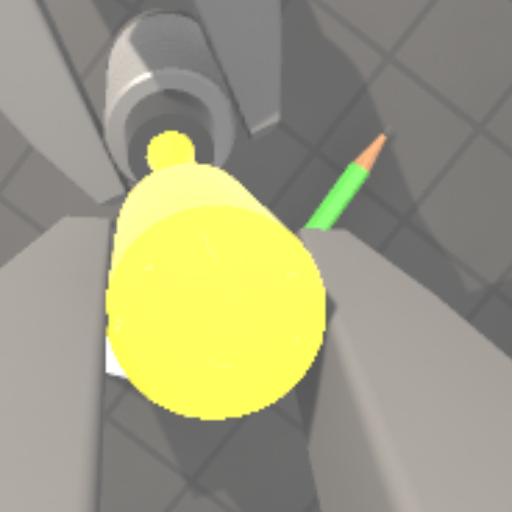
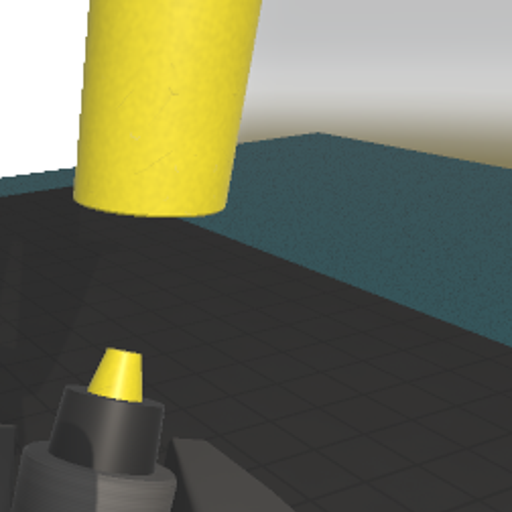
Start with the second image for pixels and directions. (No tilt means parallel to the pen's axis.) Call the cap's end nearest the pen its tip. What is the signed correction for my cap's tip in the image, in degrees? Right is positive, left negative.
-5.1°

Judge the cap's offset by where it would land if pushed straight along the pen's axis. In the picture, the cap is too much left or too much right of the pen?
Too much left

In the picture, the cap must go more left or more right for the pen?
More right

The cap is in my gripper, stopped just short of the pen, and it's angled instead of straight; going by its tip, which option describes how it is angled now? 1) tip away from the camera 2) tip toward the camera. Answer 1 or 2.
1

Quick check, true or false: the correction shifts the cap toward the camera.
True

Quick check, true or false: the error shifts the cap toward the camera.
False

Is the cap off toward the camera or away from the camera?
away from the camera
